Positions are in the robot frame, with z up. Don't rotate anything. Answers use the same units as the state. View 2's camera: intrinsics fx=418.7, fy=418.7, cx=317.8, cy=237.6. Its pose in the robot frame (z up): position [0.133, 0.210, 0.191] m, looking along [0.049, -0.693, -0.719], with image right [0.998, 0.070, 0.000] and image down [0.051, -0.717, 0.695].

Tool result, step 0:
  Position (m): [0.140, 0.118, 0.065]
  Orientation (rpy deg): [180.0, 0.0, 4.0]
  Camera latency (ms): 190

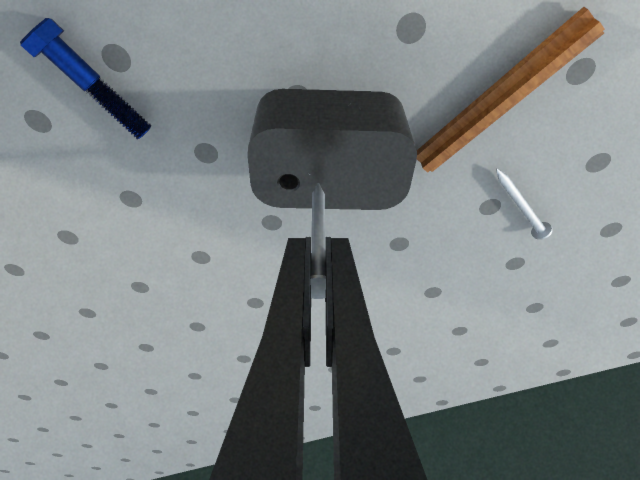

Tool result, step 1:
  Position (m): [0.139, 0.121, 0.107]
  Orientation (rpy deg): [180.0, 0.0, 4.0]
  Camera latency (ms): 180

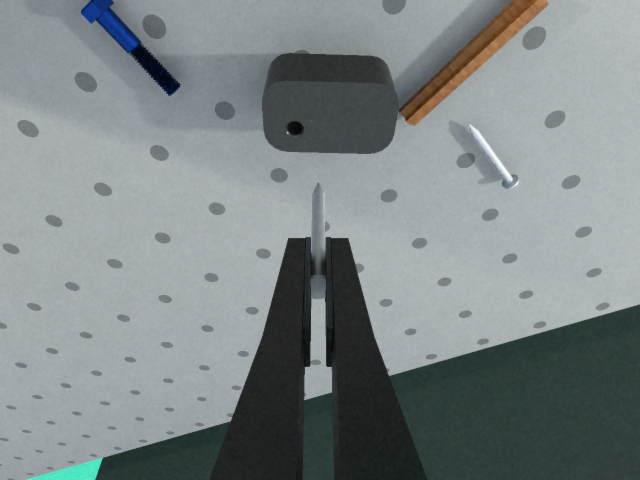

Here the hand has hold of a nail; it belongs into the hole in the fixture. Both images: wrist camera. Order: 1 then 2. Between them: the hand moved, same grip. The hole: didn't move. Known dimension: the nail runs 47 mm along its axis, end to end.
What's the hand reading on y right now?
0.121
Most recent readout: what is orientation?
[180.0, 0.0, 4.0]
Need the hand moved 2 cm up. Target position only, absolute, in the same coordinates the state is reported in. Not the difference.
[0.139, 0.121, 0.127]
